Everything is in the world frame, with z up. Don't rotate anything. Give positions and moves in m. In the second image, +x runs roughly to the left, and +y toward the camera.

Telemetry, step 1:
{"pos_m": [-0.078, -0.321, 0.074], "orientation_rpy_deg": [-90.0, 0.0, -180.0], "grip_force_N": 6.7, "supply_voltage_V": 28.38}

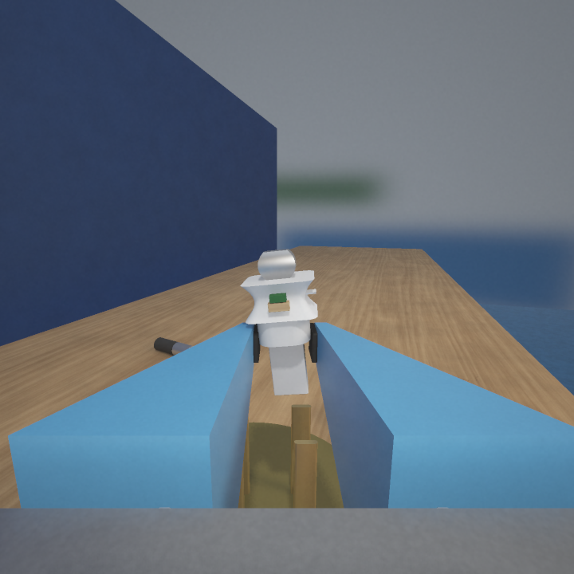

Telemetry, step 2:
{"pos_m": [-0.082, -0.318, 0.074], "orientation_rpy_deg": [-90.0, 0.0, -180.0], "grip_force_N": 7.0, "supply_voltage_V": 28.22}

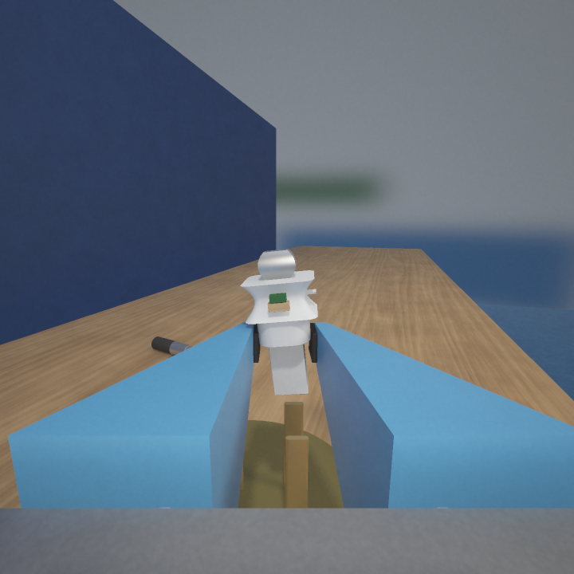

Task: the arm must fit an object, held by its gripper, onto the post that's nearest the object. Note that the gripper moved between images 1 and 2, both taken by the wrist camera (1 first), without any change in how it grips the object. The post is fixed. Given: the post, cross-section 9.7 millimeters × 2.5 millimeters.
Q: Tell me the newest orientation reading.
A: [-90.0, 0.0, -180.0]
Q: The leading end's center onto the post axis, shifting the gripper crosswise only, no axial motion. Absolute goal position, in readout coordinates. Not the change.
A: [-0.084, -0.316, 0.074]
